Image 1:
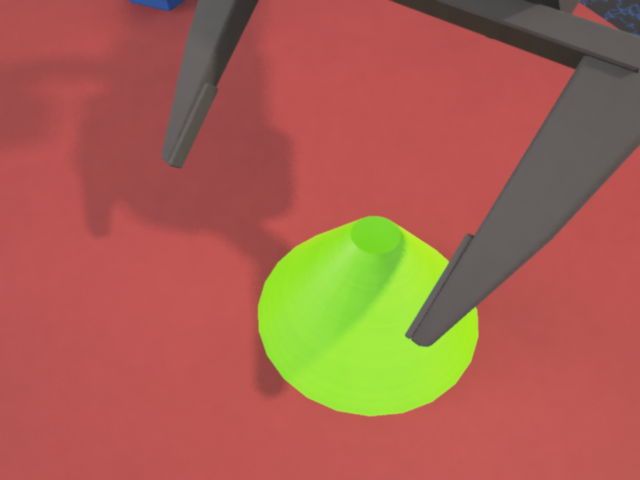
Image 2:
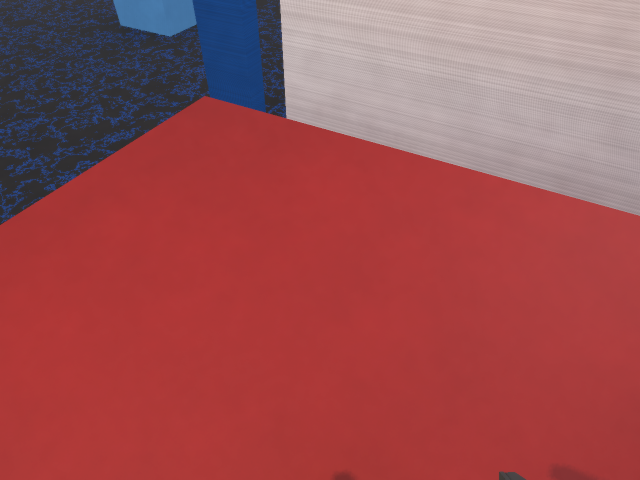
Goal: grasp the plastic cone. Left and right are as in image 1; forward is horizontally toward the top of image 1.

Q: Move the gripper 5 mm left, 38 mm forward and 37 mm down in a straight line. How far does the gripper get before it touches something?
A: About 34 mm
